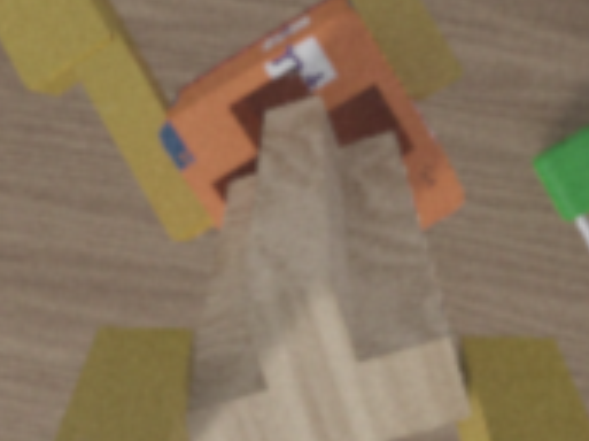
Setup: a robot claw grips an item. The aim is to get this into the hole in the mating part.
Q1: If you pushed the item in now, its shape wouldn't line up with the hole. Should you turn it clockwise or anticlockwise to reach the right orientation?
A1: Turn it anticlockwise.

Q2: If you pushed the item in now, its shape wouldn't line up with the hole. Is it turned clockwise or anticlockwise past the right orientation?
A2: It's turned clockwise past it.

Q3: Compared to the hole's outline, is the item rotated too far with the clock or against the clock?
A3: with

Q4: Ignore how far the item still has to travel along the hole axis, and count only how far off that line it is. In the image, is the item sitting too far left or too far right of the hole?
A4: Right

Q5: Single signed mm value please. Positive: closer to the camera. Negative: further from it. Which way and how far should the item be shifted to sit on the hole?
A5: 3.5

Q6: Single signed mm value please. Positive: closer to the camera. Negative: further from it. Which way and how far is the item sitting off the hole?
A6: -3.5

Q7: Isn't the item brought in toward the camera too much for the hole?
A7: No

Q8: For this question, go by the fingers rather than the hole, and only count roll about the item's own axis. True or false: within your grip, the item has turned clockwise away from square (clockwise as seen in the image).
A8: False

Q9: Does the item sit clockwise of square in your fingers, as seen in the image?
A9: No
